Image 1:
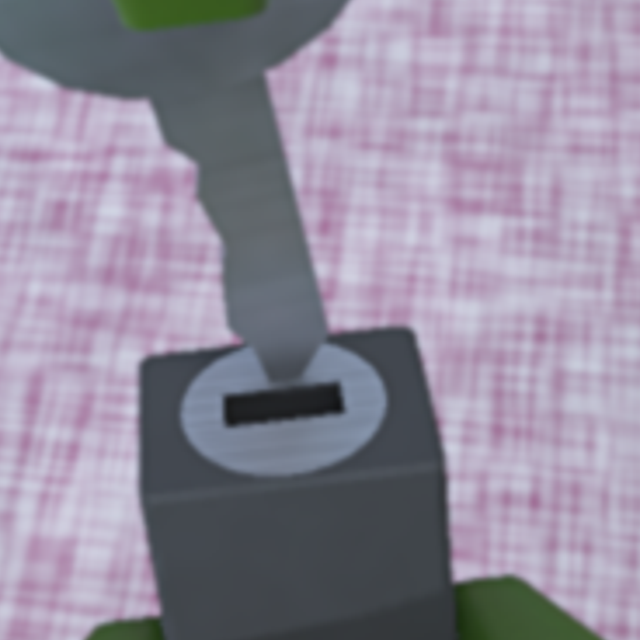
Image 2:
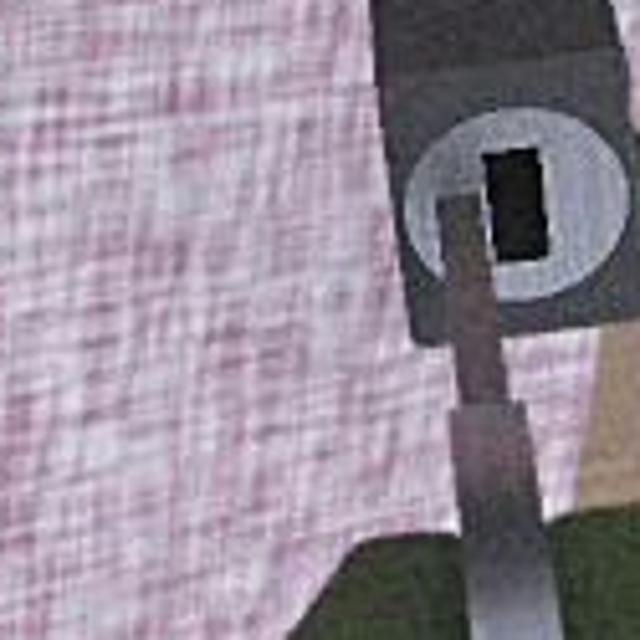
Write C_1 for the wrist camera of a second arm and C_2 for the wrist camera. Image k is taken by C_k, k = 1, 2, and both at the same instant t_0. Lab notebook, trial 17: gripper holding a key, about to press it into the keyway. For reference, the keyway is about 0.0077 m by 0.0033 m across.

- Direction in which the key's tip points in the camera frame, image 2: [-0.08, -0.53, 0.85]
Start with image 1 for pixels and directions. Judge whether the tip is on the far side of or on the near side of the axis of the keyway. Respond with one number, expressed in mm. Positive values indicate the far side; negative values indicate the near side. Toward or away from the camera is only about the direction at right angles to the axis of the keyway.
3
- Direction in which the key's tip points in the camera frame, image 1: [0.23, 0.82, 0.52]
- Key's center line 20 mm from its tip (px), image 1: (213,107)
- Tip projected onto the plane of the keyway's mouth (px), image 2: (458,208)
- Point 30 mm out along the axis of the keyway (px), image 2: (575,551)
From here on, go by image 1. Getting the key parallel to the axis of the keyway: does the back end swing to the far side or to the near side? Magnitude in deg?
0°
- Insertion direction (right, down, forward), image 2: [-0.07, -0.43, 0.90]
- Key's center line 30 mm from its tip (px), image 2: (513,613)
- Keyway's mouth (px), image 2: (516,205)
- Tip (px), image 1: (284,367)
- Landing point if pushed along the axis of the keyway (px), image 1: (284,370)
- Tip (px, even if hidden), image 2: (458,210)
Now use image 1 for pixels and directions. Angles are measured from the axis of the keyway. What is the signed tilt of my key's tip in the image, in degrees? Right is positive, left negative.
7°
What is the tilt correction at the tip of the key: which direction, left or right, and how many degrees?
Left, 7°
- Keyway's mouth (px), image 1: (283,404)
